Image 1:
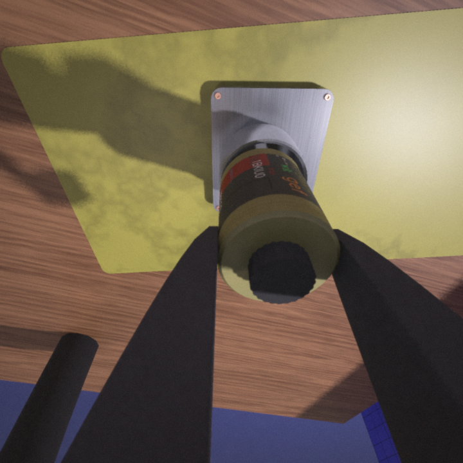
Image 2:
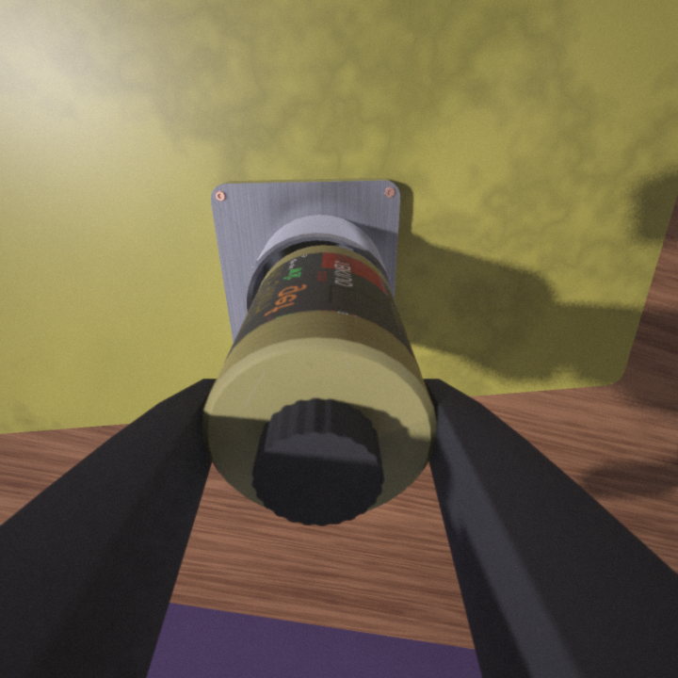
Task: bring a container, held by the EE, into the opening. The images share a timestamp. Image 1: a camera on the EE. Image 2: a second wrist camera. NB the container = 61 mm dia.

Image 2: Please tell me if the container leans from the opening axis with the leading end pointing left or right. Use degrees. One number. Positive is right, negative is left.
0.0

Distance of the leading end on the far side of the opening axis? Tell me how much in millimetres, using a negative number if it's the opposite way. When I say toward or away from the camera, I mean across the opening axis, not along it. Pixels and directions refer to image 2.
-0.6

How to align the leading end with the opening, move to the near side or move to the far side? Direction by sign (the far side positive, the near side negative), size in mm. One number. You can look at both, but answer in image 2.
0.6

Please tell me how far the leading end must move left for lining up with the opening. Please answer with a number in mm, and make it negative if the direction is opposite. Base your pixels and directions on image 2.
2.8

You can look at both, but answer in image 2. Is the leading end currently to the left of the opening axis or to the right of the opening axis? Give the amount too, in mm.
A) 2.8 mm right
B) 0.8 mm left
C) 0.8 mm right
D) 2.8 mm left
A

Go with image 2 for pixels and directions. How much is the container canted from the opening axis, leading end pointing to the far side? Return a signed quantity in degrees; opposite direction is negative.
0.0
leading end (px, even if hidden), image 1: (260, 187)
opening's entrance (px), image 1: (263, 184)
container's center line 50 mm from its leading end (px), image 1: (269, 225)
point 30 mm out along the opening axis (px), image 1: (268, 204)
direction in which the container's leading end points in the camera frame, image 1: [0.00, -0.59, 0.81]
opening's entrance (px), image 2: (318, 308)
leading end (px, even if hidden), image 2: (324, 311)
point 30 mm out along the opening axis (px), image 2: (316, 339)
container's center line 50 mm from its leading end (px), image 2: (322, 372)
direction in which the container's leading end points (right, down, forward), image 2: [0.00, -0.47, 0.88]
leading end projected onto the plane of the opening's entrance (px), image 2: (325, 308)
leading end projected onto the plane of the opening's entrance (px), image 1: (259, 184)
